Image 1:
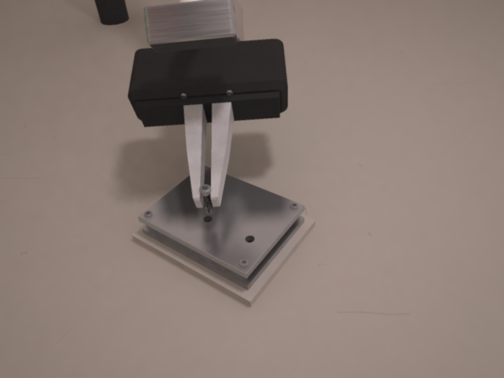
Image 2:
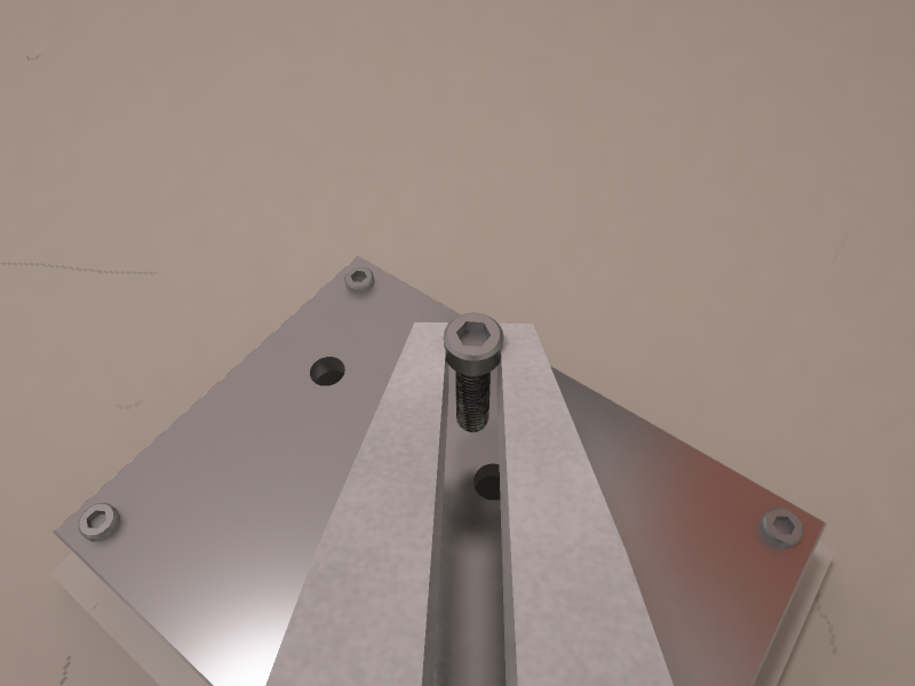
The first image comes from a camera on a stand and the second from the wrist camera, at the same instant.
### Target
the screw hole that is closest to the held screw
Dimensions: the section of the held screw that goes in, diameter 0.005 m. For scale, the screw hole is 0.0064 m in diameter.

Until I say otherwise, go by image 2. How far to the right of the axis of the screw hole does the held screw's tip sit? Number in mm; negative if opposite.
-3

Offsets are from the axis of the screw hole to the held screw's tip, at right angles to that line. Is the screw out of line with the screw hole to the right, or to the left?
left

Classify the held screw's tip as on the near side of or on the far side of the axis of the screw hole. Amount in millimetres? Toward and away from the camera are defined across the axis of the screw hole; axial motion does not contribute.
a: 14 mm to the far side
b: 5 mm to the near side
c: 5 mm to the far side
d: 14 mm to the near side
c

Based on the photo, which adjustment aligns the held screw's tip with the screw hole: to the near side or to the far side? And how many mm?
near side, 5 mm

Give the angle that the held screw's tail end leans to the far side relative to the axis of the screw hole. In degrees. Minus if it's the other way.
1

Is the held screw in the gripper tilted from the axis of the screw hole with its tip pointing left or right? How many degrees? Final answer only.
left, 1 degree

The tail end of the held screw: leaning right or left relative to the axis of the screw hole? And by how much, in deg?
right, 1 degree
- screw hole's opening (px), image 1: [207, 218]
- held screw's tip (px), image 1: [209, 211]
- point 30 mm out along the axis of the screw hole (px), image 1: [201, 186]
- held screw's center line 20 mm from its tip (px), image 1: [205, 189]
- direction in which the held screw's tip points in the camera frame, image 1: [0.07, 0.75, 0.66]
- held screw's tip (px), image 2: [472, 419]
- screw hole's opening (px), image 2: [493, 481]
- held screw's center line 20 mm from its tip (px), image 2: [473, 341]
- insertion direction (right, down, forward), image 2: [0.03, 0.58, 0.81]
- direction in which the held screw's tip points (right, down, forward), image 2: [0.01, 0.60, 0.80]
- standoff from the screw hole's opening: 12 mm
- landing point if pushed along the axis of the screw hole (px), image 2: [473, 454]
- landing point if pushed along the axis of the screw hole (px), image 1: [211, 223]
